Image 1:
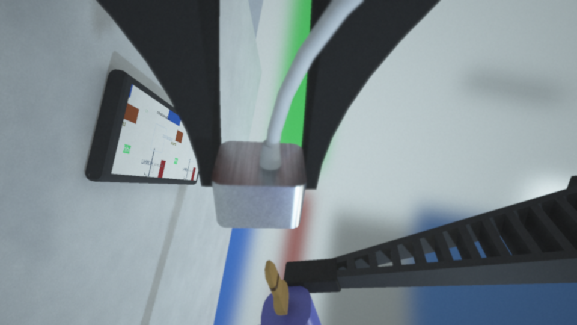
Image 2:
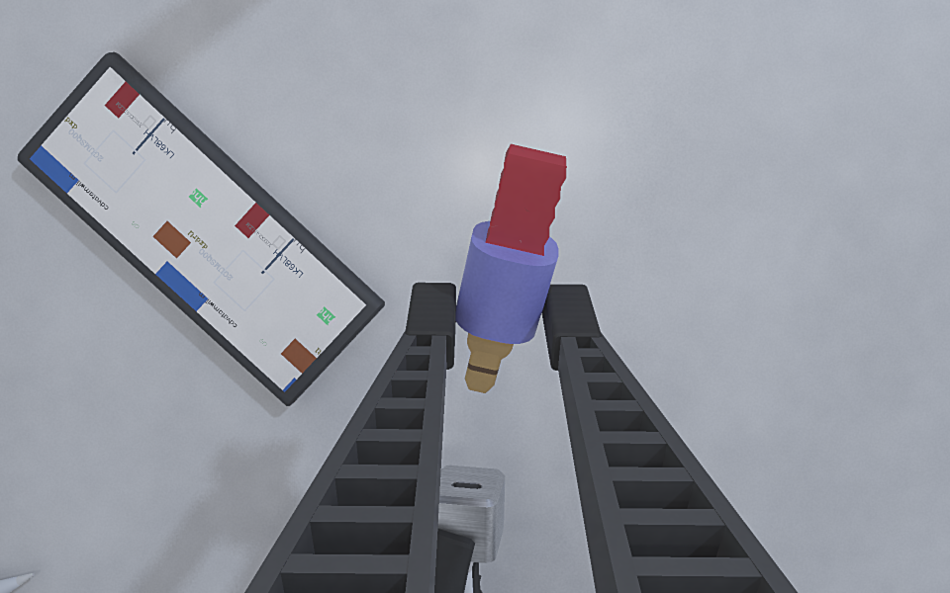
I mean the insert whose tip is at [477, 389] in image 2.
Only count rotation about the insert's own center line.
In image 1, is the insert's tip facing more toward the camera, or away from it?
toward
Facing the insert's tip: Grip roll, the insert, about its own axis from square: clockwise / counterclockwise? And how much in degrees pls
counterclockwise, 5.8 deg
